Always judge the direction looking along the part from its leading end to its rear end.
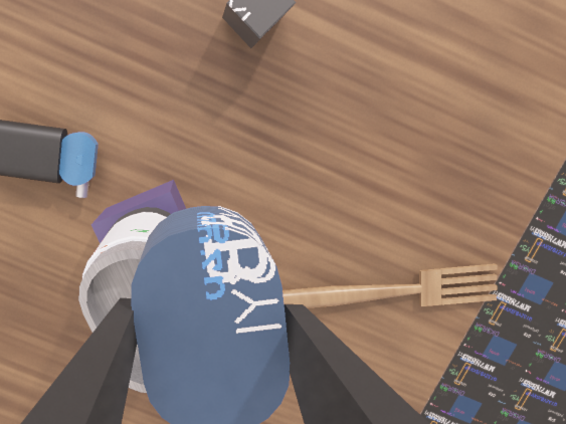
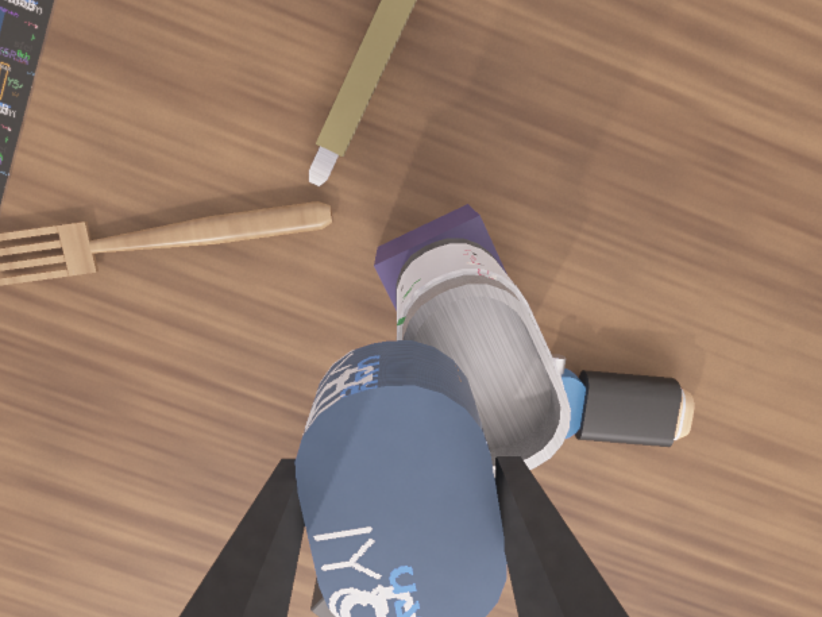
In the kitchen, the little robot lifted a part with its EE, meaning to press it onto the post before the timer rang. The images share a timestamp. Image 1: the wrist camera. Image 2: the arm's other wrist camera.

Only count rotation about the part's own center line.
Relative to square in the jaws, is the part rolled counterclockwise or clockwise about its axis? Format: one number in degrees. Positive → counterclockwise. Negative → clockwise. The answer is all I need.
-9
